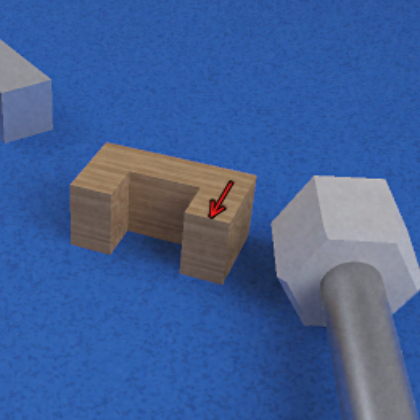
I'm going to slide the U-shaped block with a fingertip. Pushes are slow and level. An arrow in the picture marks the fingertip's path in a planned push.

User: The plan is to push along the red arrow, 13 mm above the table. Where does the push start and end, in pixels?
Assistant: From (231, 182) to (211, 215)

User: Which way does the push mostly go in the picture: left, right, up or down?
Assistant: down

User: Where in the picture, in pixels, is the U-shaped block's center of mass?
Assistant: (164, 207)

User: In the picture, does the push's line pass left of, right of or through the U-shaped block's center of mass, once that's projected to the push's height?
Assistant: Right of it

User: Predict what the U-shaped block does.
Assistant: It slides, and turns clockwise by about 20° (seen from above).
